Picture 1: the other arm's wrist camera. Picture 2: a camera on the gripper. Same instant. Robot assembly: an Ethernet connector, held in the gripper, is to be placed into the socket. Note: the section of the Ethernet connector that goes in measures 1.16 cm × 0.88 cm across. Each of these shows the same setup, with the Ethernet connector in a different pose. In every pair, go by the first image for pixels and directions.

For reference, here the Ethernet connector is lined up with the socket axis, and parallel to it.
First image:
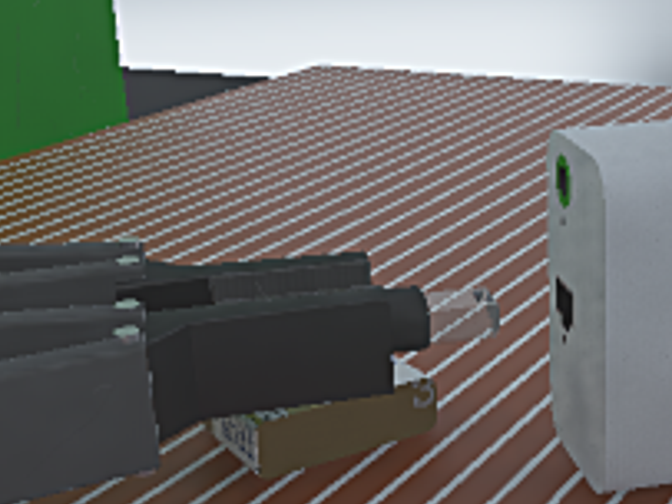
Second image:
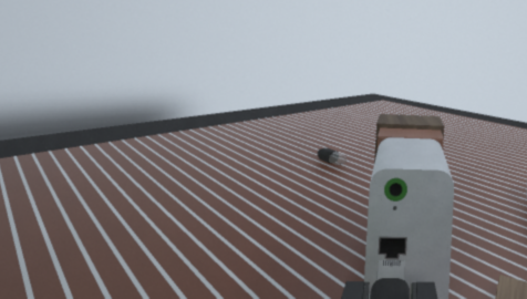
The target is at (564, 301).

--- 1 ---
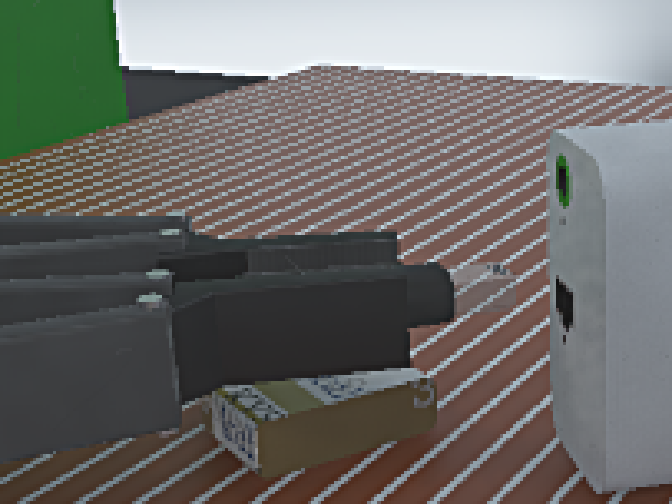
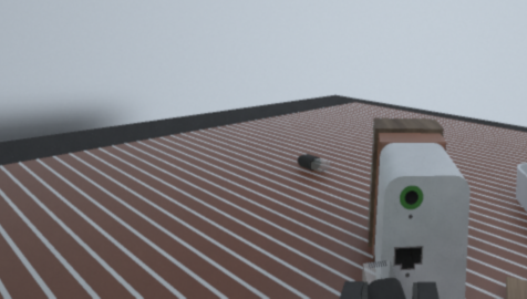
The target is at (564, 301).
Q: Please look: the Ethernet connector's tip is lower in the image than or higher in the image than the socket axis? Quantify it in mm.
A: 6 mm higher

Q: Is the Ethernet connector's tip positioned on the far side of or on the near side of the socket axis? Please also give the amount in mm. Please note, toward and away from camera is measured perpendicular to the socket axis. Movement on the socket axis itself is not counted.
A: 14 mm to the far side

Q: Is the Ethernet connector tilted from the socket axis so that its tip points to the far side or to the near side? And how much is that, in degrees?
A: 7° to the far side
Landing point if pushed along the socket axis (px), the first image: (545, 278)
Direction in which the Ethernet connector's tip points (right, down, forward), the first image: [0.93, -0.15, 0.35]

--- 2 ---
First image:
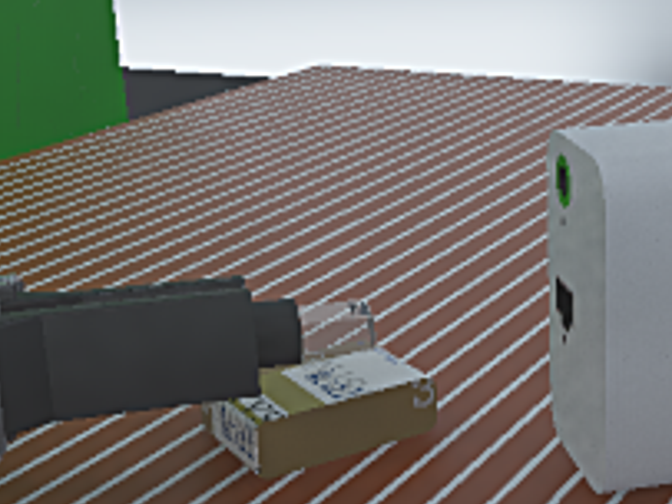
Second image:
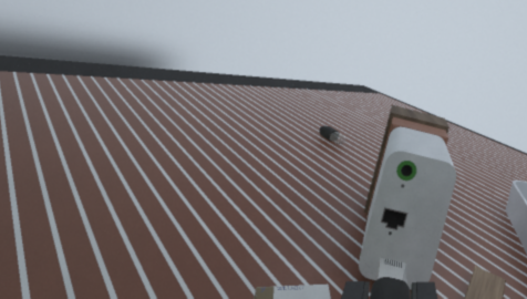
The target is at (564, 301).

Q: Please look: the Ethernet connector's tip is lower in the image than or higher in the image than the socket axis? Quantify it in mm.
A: 0 mm

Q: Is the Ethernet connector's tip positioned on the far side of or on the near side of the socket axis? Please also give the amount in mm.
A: 0 mm

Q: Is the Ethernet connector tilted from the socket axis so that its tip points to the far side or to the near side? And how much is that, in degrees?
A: 0°
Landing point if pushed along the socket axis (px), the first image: (564, 301)
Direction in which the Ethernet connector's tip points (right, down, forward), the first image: [0.97, -0.11, 0.22]
